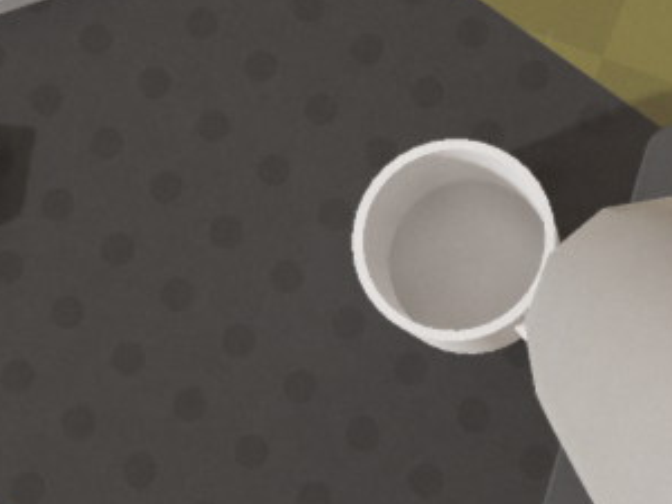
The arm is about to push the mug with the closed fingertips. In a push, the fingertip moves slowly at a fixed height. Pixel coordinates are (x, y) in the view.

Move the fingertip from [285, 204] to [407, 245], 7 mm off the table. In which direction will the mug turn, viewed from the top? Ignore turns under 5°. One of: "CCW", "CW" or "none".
none

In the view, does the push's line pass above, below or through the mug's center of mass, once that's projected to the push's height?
Through it

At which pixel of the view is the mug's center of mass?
[475, 264]

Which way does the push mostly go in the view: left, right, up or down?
right
